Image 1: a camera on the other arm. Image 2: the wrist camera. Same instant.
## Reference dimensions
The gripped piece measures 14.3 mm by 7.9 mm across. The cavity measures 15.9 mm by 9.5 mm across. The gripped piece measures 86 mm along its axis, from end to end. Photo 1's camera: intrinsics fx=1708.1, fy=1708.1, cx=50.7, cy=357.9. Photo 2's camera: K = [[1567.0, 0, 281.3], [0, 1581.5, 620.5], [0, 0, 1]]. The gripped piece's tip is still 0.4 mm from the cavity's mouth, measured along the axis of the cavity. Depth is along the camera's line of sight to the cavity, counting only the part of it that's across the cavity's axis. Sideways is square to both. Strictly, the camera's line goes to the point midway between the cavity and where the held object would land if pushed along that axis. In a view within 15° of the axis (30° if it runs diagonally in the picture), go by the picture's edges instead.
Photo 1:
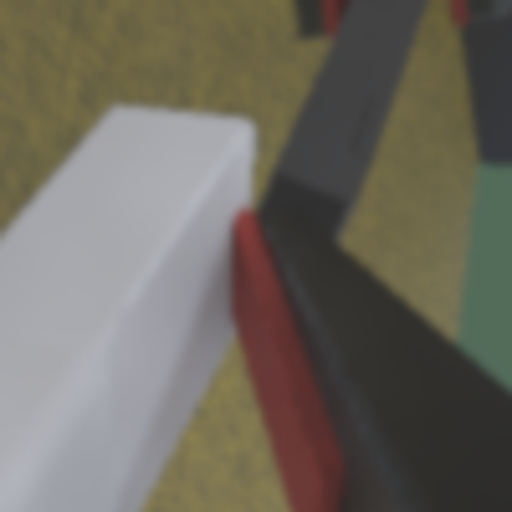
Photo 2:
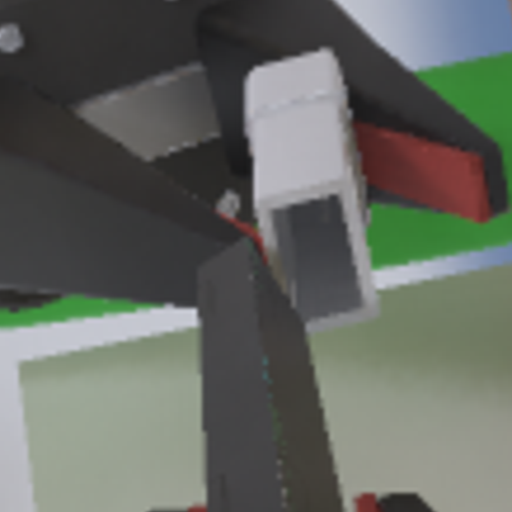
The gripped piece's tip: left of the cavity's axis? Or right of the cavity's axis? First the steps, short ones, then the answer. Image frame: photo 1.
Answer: Tip at (286, 249), cavity at (179, 214)
Gap along the axis ≈ 0.4 mm
Pushed straight in, it lands at (285, 251)
Its miss has a component of 110.5 px right
Scale that way ≈ 11.25 px/mm
Offset = 110.5 / 11.25 = 9.8 mm
Answer: Right
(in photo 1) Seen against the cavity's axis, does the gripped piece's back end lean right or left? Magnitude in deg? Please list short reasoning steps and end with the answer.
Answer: Tip at (286, 249)
50 mm back along its center line: (367, 54)
If it were straight, that would be at (390, 56)
The difference has a component of 21.2 px left
At about 8.92 px/mm, that's 21.2 / 8.92 = 2.4 mm
Its back end leans asin(2.4 / 50) = 3° that way, so its tip points right
Answer: Left, 3°
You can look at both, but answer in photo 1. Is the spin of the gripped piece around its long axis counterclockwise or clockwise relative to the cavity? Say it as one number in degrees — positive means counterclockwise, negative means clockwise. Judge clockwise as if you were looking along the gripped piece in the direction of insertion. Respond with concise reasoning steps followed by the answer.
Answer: Across its tip, its midline runs from (251, 235) to (322, 264)
Matched to the cavity, that would run from (249, 245) to (324, 253)
So it's rolled about 19° counterclockwise
Answer: 19
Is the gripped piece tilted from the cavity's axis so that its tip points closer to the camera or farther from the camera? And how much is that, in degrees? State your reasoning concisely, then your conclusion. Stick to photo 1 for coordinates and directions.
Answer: Tip at (286, 249)
50 mm back along its center line: (367, 54)
If it were straight, that would be at (390, 56)
The difference has a component of 9.4 px farther from the camera
At about 8.49 px/mm, that's 9.4 / 8.49 = 1.1 mm
Its back end leans asin(1.1 / 50) = 1° that way, so its tip points closer to the camera
Answer: Closer, 1°
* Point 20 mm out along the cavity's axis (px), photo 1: (236, 129)
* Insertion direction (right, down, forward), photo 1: [-0.34, 0.48, -0.80]
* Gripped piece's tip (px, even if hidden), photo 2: (250, 295)
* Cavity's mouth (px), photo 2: (317, 259)
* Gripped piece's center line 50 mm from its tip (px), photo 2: (271, 446)
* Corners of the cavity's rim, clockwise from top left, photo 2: (268, 210), (339, 192), (365, 307), (296, 324)
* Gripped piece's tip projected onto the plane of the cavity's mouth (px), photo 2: (250, 294)
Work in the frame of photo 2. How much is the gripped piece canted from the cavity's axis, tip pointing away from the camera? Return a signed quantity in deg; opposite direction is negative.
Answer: 1
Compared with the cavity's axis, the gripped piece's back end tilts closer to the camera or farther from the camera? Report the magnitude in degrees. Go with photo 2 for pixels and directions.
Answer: Closer, 1°
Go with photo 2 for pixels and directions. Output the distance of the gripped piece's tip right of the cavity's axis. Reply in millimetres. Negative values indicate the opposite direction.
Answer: -9.1
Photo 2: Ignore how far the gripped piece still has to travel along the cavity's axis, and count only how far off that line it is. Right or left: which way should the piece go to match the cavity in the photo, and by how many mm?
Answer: Right, 9.1 mm
